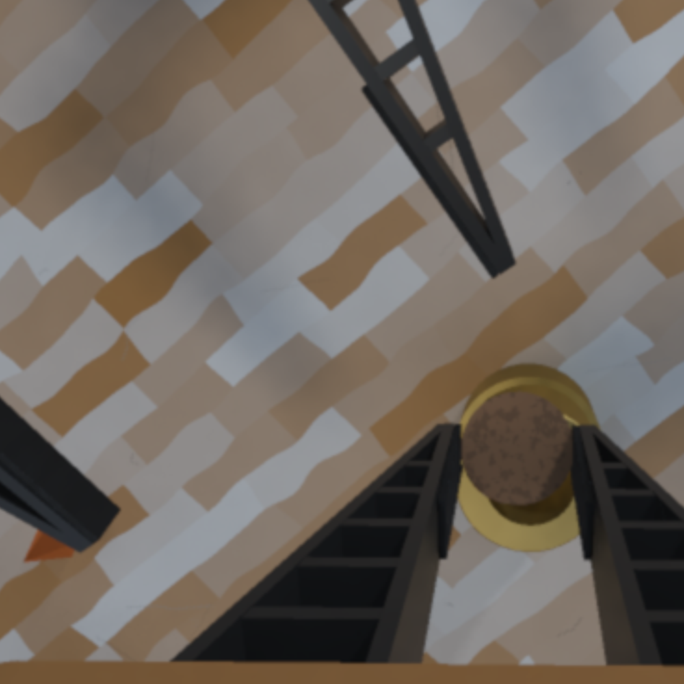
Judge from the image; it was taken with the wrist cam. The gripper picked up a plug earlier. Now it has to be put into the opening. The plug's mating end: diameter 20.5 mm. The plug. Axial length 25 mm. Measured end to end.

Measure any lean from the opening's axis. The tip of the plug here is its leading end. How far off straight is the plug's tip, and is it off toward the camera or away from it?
22°, away from the camera
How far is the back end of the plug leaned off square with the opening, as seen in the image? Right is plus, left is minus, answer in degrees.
6°
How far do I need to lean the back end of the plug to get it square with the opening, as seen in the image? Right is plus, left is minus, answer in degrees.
-6°
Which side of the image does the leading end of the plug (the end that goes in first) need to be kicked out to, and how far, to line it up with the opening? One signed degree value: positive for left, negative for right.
-6°
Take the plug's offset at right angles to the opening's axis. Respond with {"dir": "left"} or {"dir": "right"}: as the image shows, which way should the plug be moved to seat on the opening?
{"dir": "right"}
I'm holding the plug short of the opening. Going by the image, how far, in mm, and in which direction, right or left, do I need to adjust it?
5.6 mm, right
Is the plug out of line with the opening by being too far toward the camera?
Yes
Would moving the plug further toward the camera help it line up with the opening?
No
